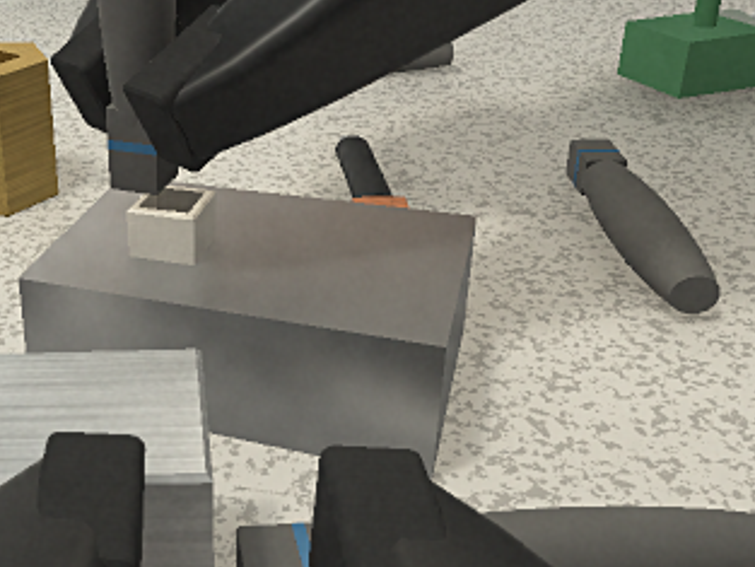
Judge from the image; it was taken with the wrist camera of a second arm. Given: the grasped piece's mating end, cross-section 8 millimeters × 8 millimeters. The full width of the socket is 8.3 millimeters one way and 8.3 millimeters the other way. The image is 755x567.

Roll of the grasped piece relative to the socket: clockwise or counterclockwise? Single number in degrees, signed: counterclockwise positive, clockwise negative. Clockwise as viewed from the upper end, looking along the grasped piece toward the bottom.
-3
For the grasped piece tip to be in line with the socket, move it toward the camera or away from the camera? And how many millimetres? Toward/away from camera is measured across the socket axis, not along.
away, 0.9 mm
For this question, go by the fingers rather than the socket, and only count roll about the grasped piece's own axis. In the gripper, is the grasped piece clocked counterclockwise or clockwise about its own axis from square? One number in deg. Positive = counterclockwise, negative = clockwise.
29
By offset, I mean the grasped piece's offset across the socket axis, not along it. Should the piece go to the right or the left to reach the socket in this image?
The right
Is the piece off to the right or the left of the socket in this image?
The left
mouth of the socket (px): (171, 199)
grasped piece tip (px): (144, 182)
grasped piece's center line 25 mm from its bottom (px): (138, 24)
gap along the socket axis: 3.4 mm
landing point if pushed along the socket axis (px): (145, 202)
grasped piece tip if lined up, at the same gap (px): (171, 179)
